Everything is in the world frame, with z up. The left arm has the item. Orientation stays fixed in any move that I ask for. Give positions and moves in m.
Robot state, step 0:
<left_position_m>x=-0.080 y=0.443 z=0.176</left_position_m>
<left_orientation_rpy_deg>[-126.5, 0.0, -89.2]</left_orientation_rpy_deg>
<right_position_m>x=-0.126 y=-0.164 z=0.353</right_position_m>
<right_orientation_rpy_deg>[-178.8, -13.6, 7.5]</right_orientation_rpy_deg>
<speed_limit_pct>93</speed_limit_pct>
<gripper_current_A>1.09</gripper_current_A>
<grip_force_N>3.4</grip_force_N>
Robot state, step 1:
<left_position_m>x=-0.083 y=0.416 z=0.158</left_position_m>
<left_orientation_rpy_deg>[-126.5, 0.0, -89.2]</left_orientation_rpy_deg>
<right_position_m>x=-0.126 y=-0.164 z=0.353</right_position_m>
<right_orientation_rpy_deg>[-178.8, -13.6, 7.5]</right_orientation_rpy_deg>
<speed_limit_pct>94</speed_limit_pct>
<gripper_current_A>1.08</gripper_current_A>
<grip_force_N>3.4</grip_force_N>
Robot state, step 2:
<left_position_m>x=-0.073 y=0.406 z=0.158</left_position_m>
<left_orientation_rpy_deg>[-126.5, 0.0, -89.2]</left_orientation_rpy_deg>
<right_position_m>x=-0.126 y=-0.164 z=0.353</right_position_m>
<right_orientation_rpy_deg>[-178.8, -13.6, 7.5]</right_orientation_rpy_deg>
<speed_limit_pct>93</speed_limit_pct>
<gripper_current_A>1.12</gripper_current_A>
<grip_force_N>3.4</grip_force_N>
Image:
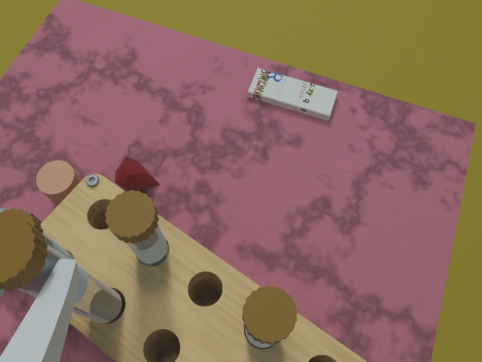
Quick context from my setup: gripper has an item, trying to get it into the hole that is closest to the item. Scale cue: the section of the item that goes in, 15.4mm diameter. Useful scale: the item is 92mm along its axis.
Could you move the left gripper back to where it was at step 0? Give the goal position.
x=-0.080 y=0.443 z=0.176
